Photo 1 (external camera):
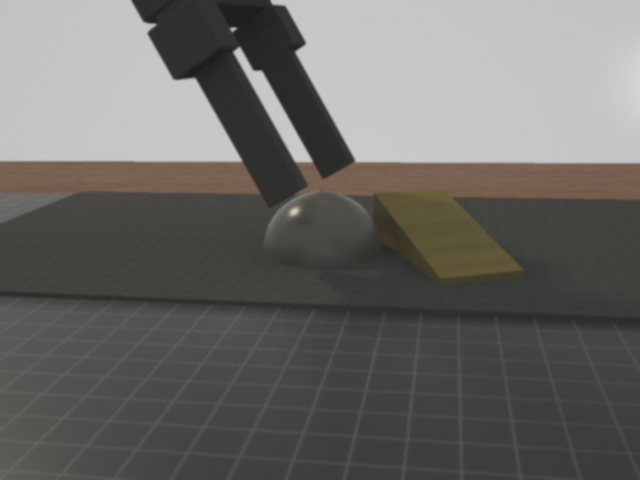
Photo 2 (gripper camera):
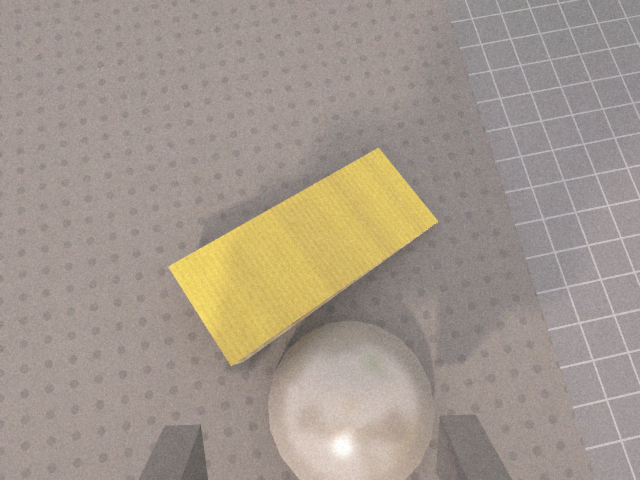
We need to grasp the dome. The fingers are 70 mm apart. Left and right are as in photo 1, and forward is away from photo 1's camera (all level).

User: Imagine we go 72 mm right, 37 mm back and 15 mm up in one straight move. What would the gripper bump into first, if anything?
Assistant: Nothing
